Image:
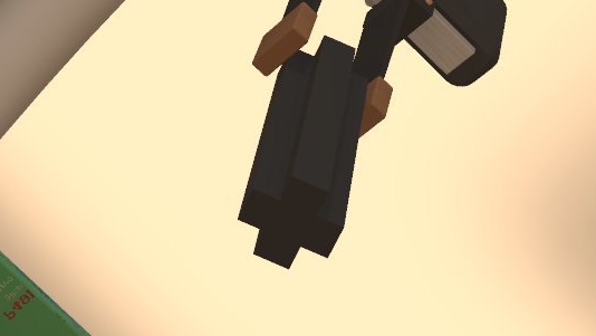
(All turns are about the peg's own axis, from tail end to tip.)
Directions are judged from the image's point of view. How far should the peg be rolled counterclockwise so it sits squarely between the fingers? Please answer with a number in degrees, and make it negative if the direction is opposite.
-21.8

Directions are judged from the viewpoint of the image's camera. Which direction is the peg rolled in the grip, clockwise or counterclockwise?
counterclockwise

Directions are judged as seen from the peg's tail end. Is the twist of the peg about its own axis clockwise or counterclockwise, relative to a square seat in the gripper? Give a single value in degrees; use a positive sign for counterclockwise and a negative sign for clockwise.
-21.8
